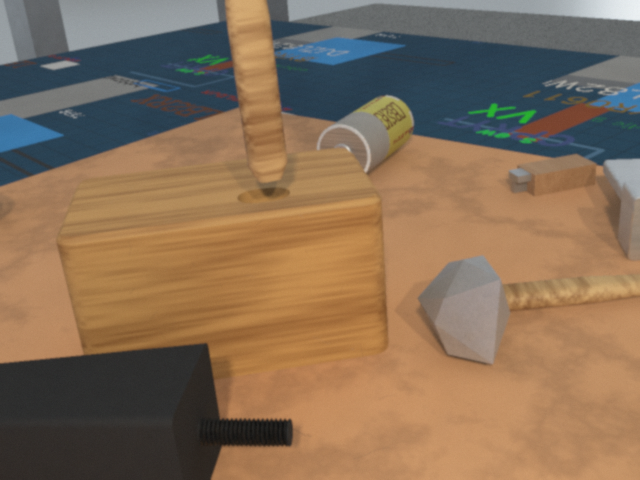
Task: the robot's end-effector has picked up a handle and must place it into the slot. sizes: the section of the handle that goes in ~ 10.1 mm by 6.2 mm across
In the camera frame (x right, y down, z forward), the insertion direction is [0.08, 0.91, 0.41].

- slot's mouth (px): (263, 195)
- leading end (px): (270, 179)
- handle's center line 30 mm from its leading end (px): (253, 59)
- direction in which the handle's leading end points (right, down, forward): [0.10, 0.90, 0.41]
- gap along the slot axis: 7 mm
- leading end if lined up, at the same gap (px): (260, 171)
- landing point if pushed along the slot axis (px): (272, 203)

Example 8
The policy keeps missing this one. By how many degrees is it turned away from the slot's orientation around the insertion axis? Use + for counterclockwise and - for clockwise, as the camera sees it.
10.1°

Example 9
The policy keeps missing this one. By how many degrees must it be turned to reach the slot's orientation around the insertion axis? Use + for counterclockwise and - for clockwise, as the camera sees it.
-10.1°

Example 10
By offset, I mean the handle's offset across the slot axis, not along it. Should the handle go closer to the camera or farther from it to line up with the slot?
Farther

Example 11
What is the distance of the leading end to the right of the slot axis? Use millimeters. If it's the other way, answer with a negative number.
2
